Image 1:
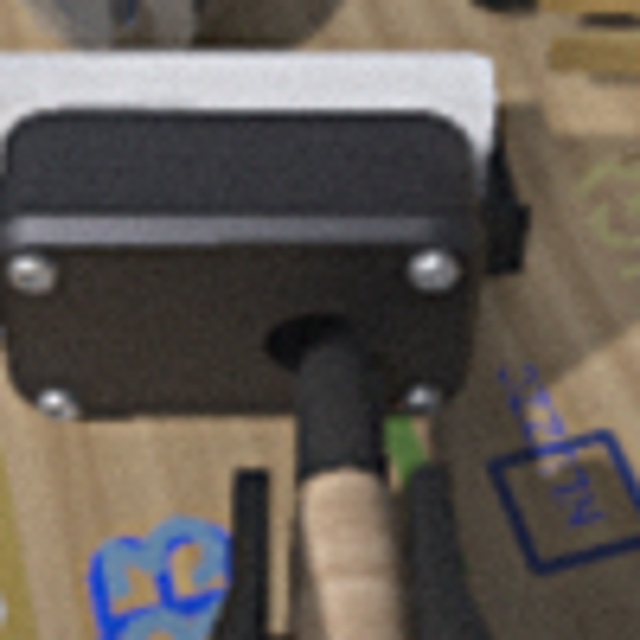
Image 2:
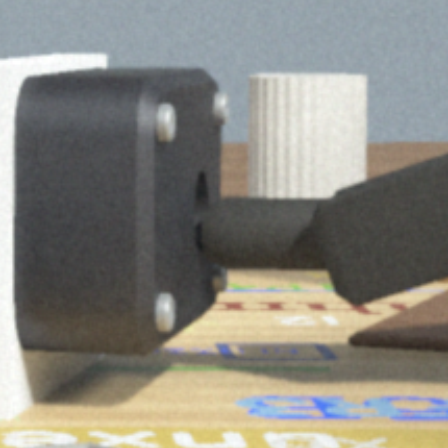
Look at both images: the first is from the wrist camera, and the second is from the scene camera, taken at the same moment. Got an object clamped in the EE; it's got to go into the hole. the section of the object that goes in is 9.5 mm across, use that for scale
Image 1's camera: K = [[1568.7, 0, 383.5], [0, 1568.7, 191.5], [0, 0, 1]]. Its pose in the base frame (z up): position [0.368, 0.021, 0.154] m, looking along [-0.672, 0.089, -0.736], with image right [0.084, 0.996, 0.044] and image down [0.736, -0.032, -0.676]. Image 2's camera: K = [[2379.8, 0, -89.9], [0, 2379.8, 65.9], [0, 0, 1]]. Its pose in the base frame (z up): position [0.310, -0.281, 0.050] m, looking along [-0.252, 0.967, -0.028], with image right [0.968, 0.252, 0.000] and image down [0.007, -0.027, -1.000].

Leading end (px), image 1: [336, 364]
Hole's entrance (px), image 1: [315, 345]
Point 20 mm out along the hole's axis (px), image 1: [317, 512]
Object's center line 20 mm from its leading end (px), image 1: [346, 529]
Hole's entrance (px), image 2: [201, 211]
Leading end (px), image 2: [206, 233]
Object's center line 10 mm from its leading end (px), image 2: [282, 233]
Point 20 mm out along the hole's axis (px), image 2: [356, 215]
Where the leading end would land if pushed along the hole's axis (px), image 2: [204, 233]
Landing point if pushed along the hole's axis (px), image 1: [336, 362]
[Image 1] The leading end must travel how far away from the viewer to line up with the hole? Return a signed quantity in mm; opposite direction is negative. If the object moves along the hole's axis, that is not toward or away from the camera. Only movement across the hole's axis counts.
-3.1
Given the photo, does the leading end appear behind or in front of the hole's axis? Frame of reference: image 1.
Behind
